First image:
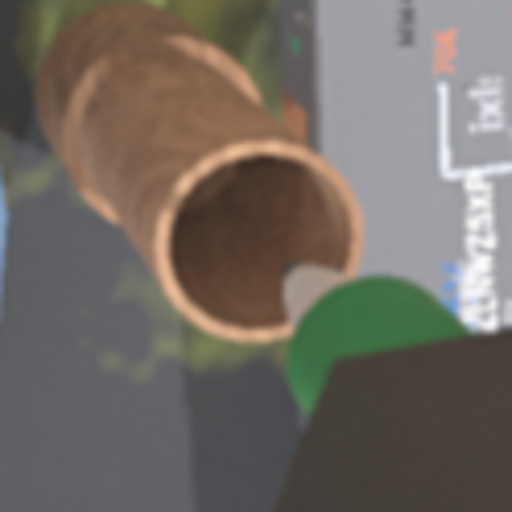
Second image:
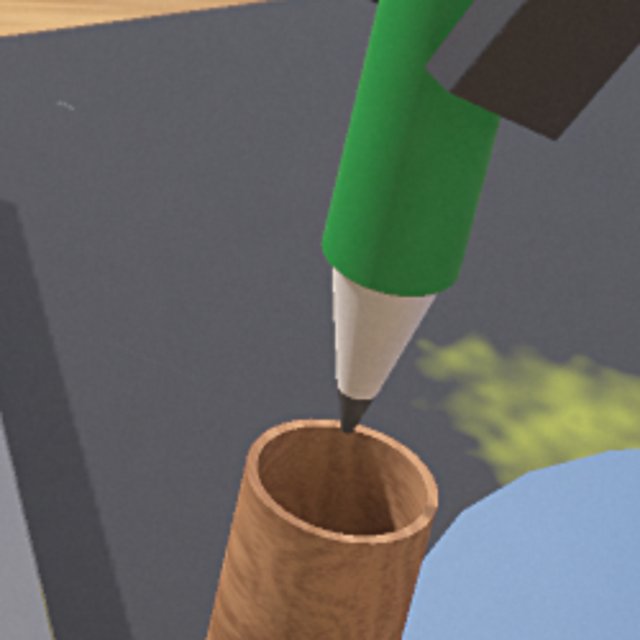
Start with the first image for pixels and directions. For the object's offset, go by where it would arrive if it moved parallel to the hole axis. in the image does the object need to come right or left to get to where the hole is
left
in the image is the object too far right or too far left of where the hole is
too far right
